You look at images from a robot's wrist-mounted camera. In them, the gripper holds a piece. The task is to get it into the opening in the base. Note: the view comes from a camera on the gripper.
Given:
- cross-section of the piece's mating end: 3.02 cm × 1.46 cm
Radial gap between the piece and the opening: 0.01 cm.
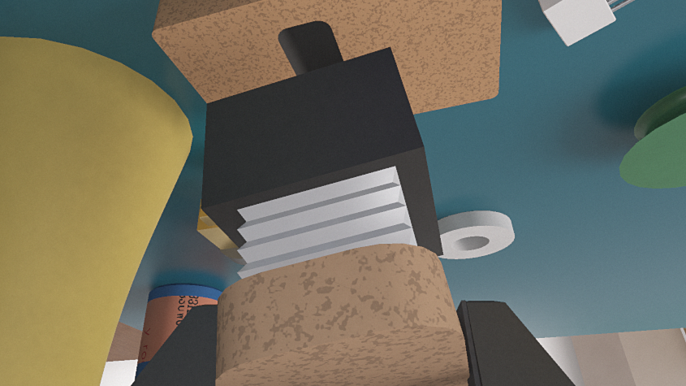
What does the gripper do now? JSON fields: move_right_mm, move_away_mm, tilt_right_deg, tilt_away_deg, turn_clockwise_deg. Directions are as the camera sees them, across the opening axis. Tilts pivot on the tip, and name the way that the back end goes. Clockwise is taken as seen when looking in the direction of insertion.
{"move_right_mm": 0.2, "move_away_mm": -2.0, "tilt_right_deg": -5, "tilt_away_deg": 7, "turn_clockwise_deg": -1}
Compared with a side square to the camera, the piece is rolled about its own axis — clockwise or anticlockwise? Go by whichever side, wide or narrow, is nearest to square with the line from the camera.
Anticlockwise
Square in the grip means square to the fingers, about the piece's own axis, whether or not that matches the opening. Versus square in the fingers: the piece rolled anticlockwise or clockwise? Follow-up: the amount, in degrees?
Anticlockwise, 14°
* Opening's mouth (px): (318, 65)
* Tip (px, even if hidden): (318, 101)
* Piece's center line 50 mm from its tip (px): (344, 262)
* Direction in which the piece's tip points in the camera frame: [-0.14, -0.79, 0.60]
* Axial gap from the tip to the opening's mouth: 11.7 mm
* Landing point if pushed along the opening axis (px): (317, 70)
